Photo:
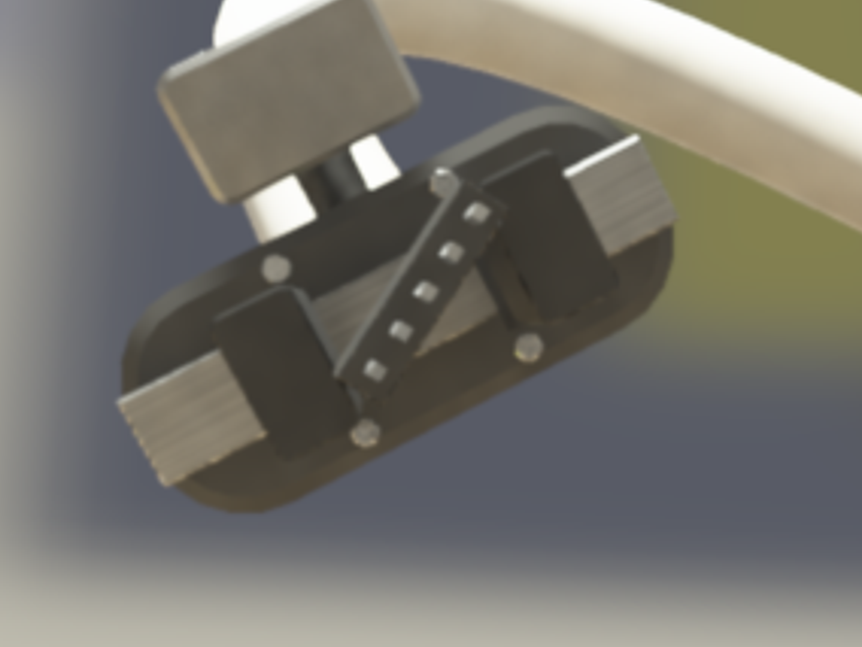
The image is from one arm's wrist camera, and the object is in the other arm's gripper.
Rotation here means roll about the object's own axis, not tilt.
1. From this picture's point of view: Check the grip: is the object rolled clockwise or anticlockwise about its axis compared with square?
anticlockwise
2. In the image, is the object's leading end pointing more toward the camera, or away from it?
toward
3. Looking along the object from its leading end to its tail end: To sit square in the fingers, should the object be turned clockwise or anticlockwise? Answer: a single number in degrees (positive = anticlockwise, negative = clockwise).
-29.3
